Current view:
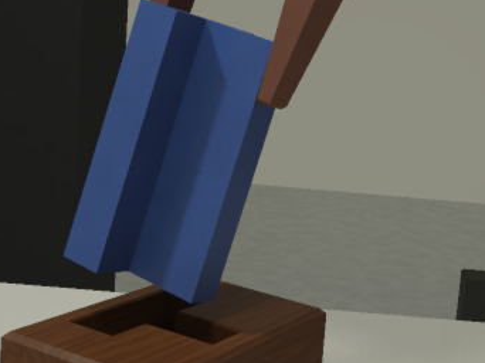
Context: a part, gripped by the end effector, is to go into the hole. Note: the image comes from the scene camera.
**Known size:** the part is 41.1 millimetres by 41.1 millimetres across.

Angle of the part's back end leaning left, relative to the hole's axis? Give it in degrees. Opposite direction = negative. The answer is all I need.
-14
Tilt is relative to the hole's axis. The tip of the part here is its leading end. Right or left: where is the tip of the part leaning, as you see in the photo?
left
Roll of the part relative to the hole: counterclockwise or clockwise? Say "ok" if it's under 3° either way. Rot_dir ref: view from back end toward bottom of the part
ok
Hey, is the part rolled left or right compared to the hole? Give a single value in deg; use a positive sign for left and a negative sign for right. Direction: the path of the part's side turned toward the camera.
0
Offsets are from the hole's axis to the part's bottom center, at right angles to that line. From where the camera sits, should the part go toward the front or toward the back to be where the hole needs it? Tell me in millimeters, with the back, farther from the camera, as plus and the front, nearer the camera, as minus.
-5.5 mm
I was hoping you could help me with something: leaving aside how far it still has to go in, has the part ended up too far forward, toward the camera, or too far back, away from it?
back
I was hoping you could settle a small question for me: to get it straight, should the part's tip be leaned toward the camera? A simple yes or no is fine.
No
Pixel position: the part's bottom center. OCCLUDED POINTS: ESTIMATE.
[154, 277]
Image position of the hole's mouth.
[171, 320]
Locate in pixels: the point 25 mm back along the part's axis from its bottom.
[177, 204]
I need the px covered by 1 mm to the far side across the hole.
1.1
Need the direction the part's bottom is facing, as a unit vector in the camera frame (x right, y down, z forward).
[-0.31, 0.95, 0.10]
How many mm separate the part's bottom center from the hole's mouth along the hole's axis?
12.3 mm
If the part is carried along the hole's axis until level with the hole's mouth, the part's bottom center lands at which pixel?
[152, 313]
